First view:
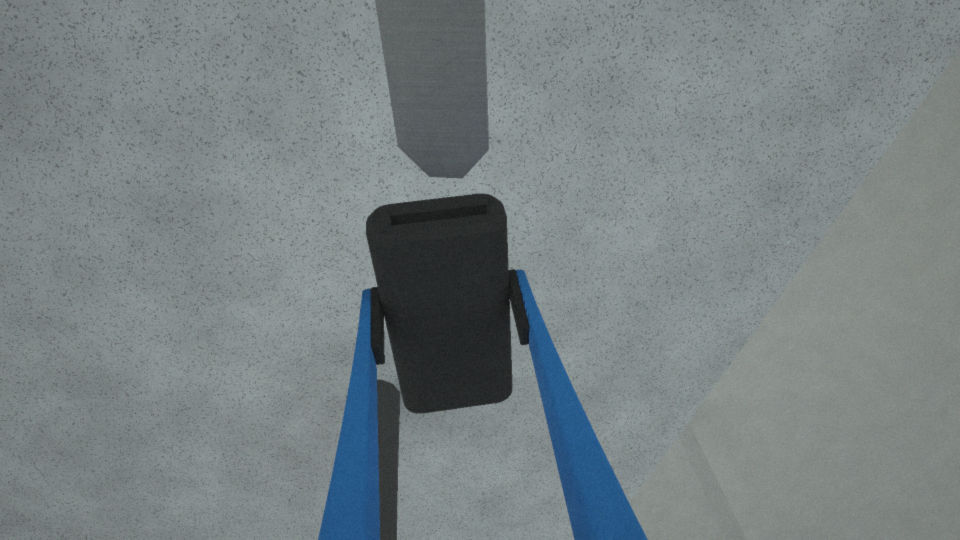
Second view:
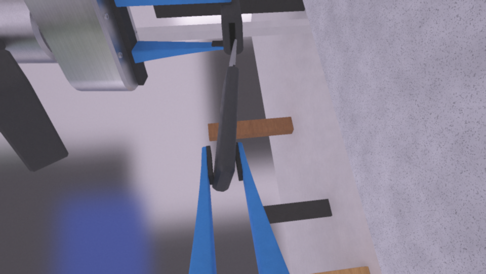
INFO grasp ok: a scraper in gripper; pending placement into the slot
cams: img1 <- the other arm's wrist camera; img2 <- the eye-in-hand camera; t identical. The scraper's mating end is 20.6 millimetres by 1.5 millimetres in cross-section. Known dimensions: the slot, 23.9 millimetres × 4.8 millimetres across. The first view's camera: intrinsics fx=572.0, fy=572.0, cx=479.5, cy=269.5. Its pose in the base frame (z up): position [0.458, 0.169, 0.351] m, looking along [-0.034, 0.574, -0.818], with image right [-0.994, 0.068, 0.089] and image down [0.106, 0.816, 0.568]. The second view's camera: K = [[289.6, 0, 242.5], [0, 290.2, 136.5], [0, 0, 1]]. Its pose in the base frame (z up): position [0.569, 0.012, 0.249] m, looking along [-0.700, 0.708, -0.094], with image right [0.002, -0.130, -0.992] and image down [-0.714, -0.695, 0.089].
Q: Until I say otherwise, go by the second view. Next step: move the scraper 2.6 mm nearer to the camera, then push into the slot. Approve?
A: Not yet. Tilt the scraper's back end 5° to the right, pivoting on its leading end. Twist it 16° anticlockwise, as seen from its back end. Then make that move, and guide it straight in.

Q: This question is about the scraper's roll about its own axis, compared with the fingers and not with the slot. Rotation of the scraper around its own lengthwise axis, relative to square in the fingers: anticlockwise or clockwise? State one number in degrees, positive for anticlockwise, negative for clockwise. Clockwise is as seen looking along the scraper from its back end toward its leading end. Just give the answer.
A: -15
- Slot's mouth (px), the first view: [439, 212]
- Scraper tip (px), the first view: [446, 176]
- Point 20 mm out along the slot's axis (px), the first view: [430, 136]
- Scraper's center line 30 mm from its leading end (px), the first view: [434, 49]
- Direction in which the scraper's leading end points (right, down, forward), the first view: [0.04, 0.73, 0.69]
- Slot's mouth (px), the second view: [232, 37]
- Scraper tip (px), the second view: [233, 46]
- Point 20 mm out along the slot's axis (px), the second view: [233, 49]
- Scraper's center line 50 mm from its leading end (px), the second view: [230, 82]
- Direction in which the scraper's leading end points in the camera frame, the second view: [0.02, -0.71, 0.70]
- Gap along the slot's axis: 9.6 mm
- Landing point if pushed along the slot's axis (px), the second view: [232, 40]
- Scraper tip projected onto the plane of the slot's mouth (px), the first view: [449, 211]

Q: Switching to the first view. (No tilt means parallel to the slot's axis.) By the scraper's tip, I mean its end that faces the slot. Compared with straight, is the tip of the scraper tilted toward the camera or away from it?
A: The tip is tilted 5° away from the camera.
